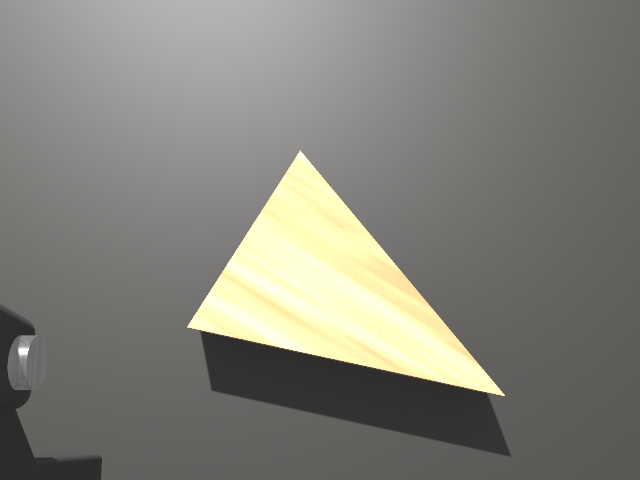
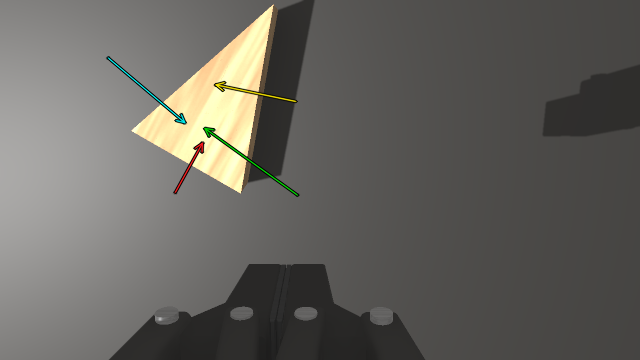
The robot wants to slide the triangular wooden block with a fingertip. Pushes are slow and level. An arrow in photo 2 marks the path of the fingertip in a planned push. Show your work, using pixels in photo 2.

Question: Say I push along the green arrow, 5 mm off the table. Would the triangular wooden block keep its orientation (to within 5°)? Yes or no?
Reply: Center of mass: (219, 110)
Path: (297, 195) to (204, 128)
Looking along the push, its line passes 14 mm left of the center of mass.
Pushing on the left turns it clockwise.
Answer: No
